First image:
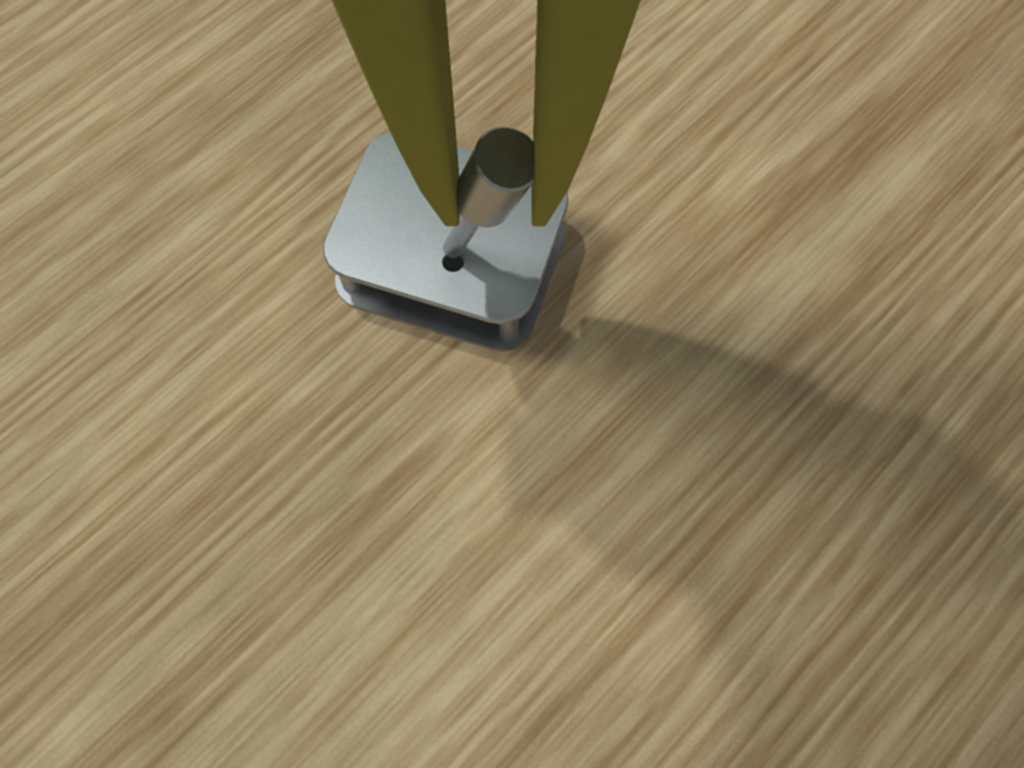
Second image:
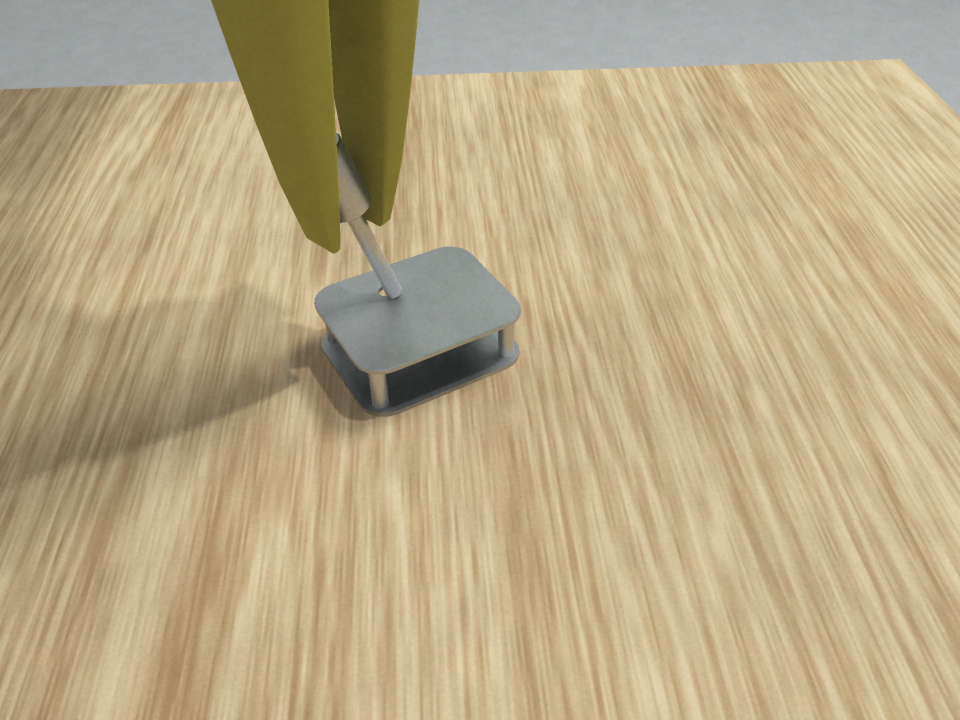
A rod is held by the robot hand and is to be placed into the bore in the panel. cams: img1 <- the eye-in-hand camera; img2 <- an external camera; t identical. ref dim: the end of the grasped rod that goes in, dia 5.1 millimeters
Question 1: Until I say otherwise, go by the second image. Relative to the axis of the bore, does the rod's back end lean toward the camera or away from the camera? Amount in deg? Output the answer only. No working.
2° toward
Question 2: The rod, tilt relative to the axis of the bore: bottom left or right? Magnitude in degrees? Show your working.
Bottom at (394, 292)
30 mm back along its center line: (355, 217)
If it were straight, that would be at (386, 208)
The difference has a component of 32.6 px left
At about 3.58 px/mm, that's 32.6 / 3.58 = 9.1 mm
Its back end leans asin(9.1 / 30) = 18° that way, so its bottom points right
So: 18° right
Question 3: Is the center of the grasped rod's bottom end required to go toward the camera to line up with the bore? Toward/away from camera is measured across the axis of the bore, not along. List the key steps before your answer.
The second image: bottom at (394, 292), bore at (386, 290)
The first image: bottom at (453, 247), bore at (453, 261)
Let g be the gap along the axis, d the offset away from the second image's camera, and s the offset to the right in the second image
s ≈ 2.3 mm
In the second image it looks -0.8 mm out along the axis: 0.79 g + 0.62 d = -0.8
In the first image it looks 3.4 mm out along the axis: 0.47 g - 0.58 d + 0.66 s = 3.4
Solving: g = 0.9 mm, d = -2.5 mm
So: No
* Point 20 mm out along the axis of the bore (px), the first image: (447, 219)
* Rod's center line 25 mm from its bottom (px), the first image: (474, 212)
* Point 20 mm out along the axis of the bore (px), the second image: (381, 236)
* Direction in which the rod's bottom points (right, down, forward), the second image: [0.30, 0.64, 0.71]
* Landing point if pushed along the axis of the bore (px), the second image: (394, 294)
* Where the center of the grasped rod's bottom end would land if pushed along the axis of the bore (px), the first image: (453, 249)
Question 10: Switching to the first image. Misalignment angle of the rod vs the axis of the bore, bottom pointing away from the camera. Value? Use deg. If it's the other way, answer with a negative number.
12
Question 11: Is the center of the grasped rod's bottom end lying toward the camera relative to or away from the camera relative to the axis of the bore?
Away
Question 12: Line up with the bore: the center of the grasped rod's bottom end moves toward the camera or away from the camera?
Toward
